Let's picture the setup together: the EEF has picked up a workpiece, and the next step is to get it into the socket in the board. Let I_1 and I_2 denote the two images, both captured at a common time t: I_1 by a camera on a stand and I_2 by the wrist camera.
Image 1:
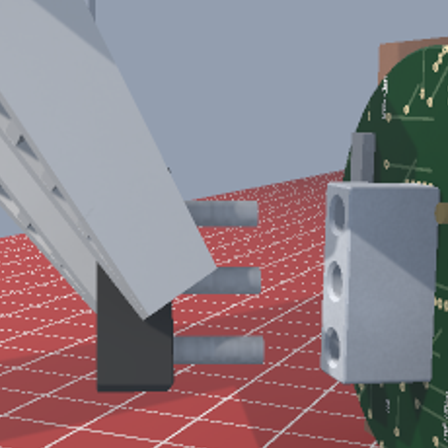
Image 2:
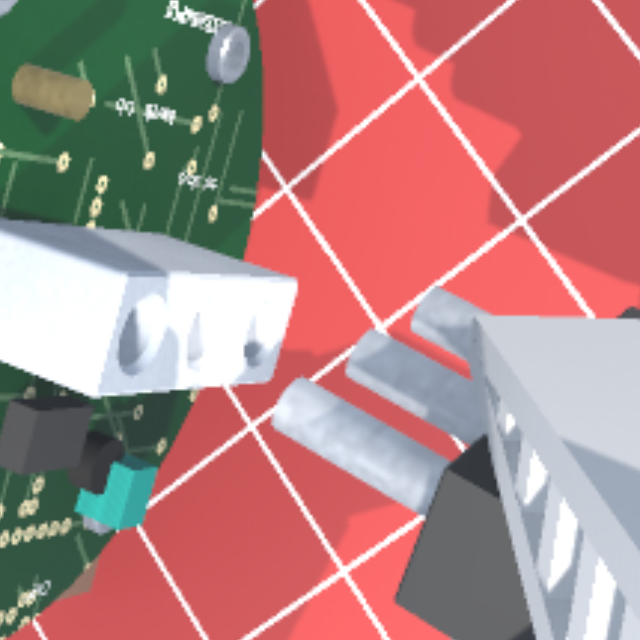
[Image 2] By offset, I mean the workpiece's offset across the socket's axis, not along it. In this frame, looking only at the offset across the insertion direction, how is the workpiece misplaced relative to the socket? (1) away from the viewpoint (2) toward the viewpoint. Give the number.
2
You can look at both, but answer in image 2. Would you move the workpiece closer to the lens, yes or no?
No
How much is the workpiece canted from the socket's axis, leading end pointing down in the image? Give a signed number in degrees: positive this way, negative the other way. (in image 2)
-9
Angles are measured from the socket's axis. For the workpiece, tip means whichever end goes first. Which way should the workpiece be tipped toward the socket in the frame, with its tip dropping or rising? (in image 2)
dropping
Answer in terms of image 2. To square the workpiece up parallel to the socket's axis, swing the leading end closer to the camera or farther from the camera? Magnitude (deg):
2° farther
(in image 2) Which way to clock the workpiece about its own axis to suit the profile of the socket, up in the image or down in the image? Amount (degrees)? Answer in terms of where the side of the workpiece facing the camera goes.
21° up
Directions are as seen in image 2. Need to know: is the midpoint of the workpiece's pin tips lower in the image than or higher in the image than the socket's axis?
higher
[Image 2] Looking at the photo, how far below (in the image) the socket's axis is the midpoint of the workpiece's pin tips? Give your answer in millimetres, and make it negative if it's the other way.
-2.9
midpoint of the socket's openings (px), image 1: (334, 281)
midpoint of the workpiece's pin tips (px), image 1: (259, 280)
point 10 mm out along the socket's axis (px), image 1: (281, 282)
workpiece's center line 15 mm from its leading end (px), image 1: (173, 280)
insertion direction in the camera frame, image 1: [0.98, 0.00, 0.18]
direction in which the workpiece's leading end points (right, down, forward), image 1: [1.00, 0.00, 0.01]
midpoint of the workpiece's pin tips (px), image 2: (361, 352)
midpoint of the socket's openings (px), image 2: (207, 333)
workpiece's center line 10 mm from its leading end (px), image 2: (461, 408)
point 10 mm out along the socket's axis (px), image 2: (303, 367)
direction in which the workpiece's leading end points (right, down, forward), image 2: [-0.79, -0.46, 0.41]
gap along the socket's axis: 15.2 mm
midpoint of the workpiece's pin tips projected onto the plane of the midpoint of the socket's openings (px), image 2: (212, 300)
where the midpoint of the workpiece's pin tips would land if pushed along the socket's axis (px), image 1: (341, 279)
